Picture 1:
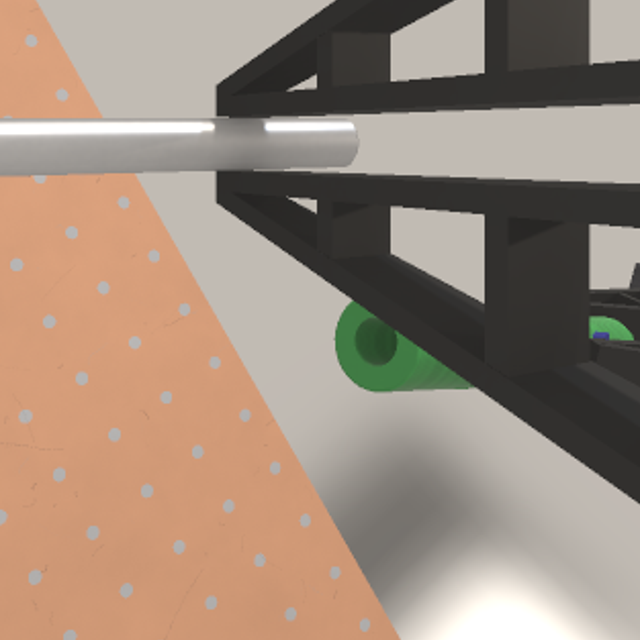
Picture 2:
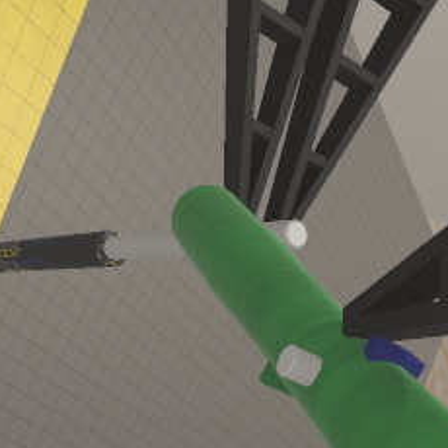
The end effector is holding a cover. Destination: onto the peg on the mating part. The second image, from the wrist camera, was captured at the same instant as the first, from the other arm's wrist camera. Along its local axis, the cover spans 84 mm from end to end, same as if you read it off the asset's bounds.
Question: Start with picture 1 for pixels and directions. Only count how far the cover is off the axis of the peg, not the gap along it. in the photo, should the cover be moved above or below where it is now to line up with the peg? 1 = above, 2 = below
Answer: 1
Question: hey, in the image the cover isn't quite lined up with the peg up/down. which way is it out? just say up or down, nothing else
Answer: down
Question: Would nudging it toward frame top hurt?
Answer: No
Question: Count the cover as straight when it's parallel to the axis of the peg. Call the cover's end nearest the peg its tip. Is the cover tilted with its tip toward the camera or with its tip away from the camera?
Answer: It's tilted 26° with its tip toward the camera.
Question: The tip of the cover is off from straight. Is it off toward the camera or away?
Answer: toward
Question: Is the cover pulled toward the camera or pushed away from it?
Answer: pushed
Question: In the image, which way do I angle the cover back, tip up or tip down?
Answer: Tip down
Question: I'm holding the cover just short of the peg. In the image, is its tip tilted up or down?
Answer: Up
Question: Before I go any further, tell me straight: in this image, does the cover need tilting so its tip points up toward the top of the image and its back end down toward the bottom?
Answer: No
